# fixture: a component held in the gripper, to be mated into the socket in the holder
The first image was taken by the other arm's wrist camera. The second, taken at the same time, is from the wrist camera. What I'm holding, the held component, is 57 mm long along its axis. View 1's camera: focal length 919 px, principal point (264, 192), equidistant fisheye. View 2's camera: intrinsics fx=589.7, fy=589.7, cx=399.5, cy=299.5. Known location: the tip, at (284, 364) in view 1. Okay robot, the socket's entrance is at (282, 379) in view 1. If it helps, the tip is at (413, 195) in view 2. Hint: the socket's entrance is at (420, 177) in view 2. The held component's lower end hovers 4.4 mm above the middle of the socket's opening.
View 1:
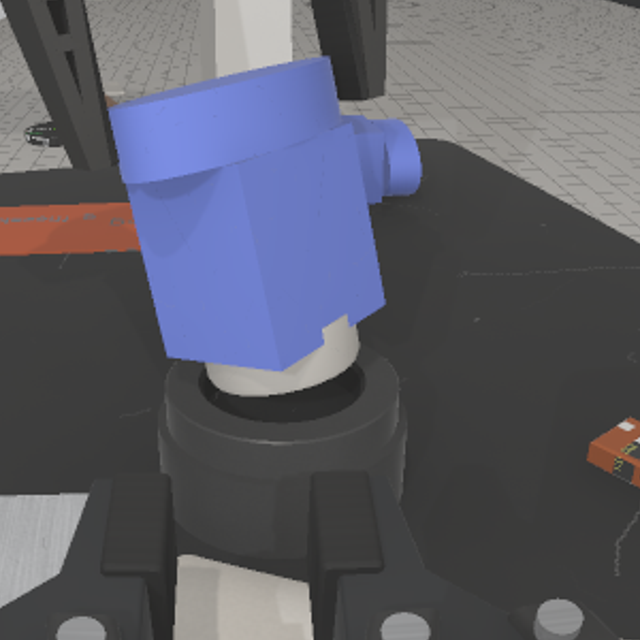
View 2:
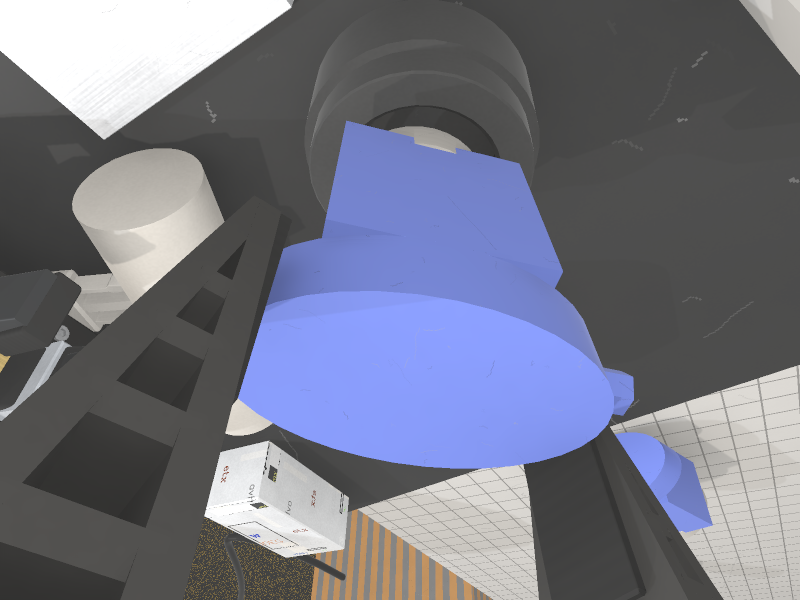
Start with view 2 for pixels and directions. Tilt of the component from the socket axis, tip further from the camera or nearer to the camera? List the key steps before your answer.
Tip at (413, 195)
50 mm back along its center line: (420, 353)
If it were straight, that would be at (408, 402)
The difference has a component of 41.9 px nearer to the camera
At about 3.71 px/mm, that's 41.9 / 3.71 = 11.3 mm
Its tail end leans asin(11.3 / 50) = 13° that way, so its tip points further from the camera
So: further
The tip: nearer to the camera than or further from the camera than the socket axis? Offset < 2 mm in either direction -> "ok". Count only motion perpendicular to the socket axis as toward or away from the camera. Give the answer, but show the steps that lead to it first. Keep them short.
View 2: tip at (413, 195), socket at (420, 177)
View 1: tip at (284, 364), socket at (282, 379)
Let g be the gap along the axis, d the offset away from view 2's camera, and s the offset to the right in view 2
s ≈ -1.5 mm
In view 2 it looks 3.7 mm out along the axis: 0.61 g + 0.79 d + 0.01 s = 3.7
In view 1 it looks 2.9 mm out along the axis: 0.87 g - 0.2 d + 0.44 s = 2.9
Solving: g = 4.4 mm, d = 1.3 mm
So: ok
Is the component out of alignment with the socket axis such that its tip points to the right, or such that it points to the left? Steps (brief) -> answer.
Tip at (413, 195)
50 mm back along its center line: (420, 353)
If it were straight, that would be at (408, 402)
The difference has a component of 10.5 px to the right
At about 6.74 px/mm, that's 10.5 / 6.74 = 1.6 mm
Its tail end leans asin(1.6 / 50) = 2° that way, so its tip points to the left
So: left
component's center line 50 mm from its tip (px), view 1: (232, 118)
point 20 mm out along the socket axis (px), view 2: (420, 242)
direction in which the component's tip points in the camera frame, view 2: [0.00, -0.59, 0.81]
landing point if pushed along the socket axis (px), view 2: (413, 182)
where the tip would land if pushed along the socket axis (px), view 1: (284, 383)
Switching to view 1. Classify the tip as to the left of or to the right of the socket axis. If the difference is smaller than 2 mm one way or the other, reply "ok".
ok
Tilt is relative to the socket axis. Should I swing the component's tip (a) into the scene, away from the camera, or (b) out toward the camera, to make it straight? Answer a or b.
a
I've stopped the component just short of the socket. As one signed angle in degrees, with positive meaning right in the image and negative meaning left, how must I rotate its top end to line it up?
11°
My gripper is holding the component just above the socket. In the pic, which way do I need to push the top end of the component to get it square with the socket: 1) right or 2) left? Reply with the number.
1
